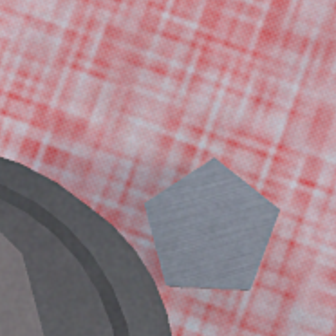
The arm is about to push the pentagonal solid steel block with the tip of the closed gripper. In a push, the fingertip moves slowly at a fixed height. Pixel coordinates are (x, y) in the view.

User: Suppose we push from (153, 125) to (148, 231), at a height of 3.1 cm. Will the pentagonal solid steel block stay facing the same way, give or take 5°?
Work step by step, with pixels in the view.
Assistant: In the view, it goes mostly down.
The center of mass is at (211, 232).
The push's line passes left of the center of mass.
Pushing down, left of the center of mass, turns it counterclockwise.
Answer: No
